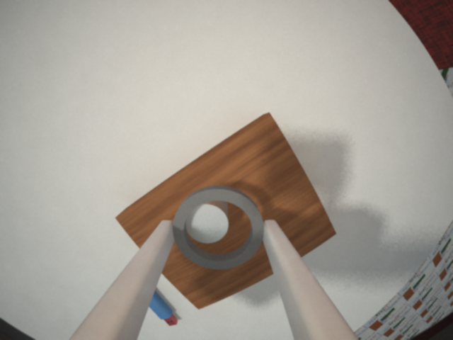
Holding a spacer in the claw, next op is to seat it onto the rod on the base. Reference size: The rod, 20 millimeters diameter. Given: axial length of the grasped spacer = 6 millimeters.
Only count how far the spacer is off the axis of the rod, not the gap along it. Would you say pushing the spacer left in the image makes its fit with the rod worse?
No
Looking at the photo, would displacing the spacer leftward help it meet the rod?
Yes
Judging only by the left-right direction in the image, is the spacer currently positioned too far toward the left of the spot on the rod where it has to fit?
No
